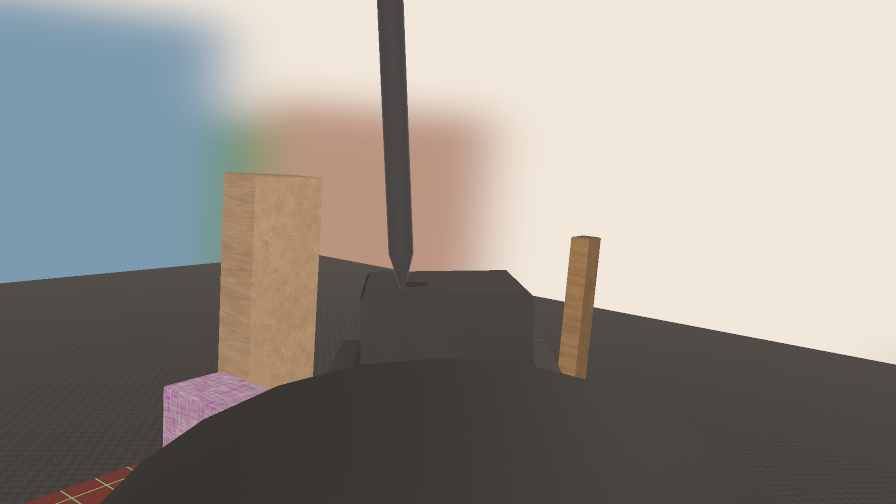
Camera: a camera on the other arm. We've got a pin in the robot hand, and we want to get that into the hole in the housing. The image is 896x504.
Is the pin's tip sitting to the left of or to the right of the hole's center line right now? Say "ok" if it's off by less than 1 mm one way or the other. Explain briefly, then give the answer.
Tip at (402, 290), hole at (414, 284)
Gap along the axis ≈ 1.7 mm
Pushed straight in, it lands at (402, 300)
Its miss has a component of 11.8 px to the left
Scale that way ≈ 5.99 px/mm
Offset = 11.8 / 5.99 = 2.0 mm
=> left
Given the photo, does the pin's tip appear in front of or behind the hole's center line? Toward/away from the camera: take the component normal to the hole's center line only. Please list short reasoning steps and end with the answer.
Tip at (402, 290), hole at (414, 284)
Gap along the axis ≈ 1.7 mm
Pushed straight in, it lands at (402, 300)
Its miss has a component of 16.1 px toward the viewer
Scale that way ≈ 1.11 px/mm
Offset = 16.1 / 1.11 = 14.5 mm
=> in front
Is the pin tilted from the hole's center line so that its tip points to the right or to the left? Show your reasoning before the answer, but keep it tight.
Tip at (402, 290)
30 mm back along its center line: (394, 92)
If it were straight, that would be at (400, 92)
The difference has a component of 5.9 px to the left
At about 6.73 px/mm, that's 5.9 / 6.73 = 0.9 mm
Its back end leans asin(0.9 / 30) = 2° that way, so its tip points to the right
=> right
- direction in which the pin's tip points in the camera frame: [0.03, 0.99, 0.17]
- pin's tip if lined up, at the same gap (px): (414, 274)
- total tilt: 3 degrees
